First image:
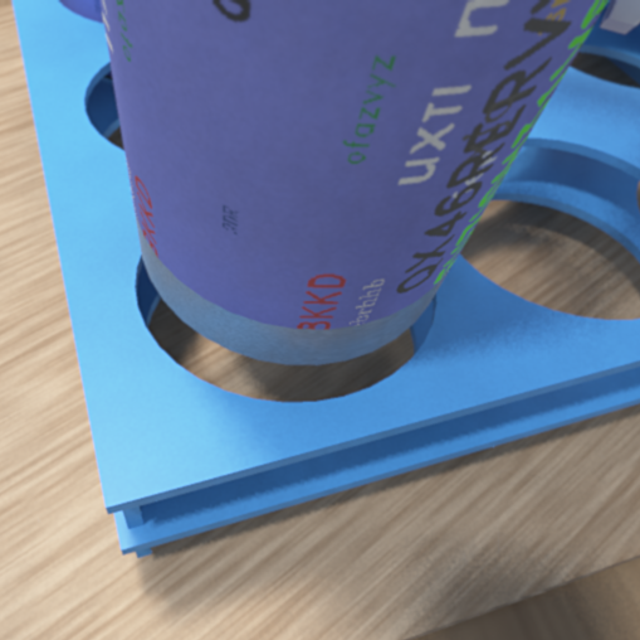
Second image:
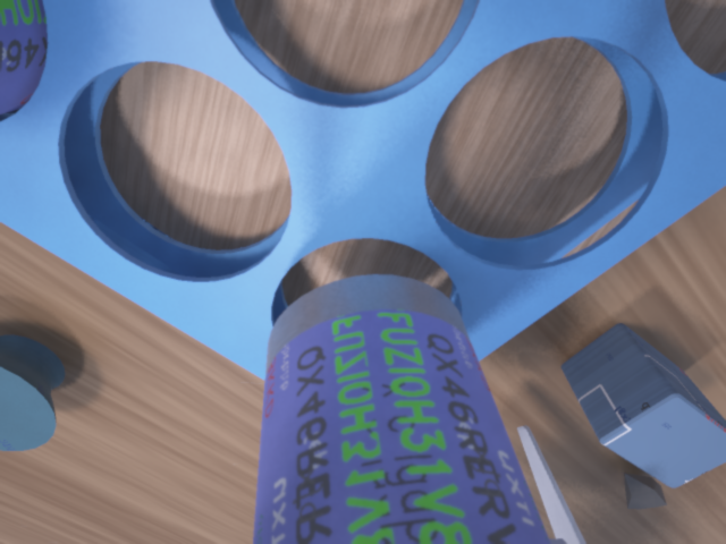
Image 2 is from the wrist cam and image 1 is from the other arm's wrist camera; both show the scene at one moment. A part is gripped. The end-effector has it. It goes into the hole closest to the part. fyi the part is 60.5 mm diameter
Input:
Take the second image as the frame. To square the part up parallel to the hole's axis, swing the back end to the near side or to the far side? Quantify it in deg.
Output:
Near side, 8°
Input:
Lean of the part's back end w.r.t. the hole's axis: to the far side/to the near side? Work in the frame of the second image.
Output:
Far side
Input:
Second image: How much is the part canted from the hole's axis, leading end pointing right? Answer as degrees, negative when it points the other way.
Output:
-7
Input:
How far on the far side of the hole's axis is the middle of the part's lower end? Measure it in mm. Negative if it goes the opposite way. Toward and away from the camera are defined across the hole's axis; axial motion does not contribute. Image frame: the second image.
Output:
-1
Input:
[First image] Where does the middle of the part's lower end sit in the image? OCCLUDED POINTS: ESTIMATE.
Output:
[293, 232]
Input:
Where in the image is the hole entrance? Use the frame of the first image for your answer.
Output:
[286, 275]
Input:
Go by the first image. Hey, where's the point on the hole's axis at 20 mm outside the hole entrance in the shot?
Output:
[293, 202]
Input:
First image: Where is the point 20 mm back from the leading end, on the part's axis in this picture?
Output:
[306, 162]
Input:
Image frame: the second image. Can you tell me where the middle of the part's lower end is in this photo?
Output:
[366, 344]
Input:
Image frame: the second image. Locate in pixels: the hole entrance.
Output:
[366, 323]
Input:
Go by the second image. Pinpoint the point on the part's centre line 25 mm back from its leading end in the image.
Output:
[377, 415]
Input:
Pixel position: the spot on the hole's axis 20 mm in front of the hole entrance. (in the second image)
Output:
[365, 364]
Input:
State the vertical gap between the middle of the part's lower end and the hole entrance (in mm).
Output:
12 mm
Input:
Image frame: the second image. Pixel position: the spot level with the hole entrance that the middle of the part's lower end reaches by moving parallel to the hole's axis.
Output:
[366, 321]
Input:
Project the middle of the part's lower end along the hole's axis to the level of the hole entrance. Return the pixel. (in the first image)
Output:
[288, 274]
